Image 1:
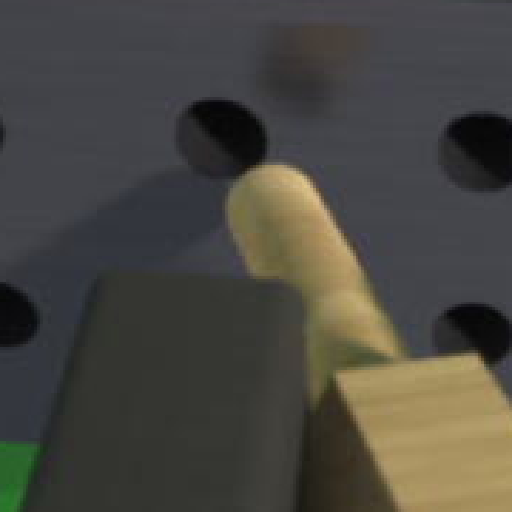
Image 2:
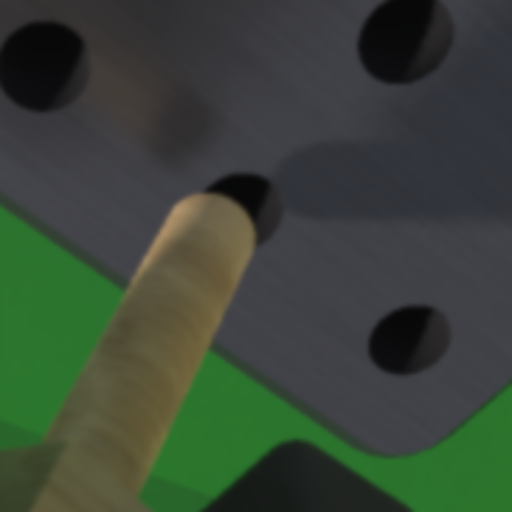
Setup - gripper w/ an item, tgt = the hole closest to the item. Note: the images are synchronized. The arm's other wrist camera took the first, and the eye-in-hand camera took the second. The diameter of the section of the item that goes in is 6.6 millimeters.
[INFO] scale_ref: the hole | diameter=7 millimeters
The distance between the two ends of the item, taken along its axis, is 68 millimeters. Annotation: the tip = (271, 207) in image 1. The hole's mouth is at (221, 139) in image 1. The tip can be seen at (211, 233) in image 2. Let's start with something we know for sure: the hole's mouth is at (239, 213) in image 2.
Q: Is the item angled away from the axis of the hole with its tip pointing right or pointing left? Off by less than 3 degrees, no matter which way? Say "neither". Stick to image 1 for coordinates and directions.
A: left
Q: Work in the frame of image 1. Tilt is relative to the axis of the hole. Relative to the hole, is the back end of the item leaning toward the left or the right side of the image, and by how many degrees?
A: Toward the right side, 14 degrees
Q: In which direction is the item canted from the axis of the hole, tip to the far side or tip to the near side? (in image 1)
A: far side
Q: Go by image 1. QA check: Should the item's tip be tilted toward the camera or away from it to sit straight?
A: The tip should be tilted 16° toward the camera.
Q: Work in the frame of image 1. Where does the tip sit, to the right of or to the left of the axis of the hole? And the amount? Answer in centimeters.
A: right, 0.44 cm
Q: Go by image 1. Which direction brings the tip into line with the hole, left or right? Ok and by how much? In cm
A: left, 0.44 cm
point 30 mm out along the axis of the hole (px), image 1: (163, 403)
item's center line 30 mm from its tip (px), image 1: (372, 402)
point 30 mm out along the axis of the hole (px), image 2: (305, 442)
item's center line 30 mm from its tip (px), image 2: (91, 465)
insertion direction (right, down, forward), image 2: [-0.04, -0.66, 0.75]
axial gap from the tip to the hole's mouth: 0.82 cm
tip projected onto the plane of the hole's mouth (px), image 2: (197, 180)
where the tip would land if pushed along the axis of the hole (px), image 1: (281, 144)
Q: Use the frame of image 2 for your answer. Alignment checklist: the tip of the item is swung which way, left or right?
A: right
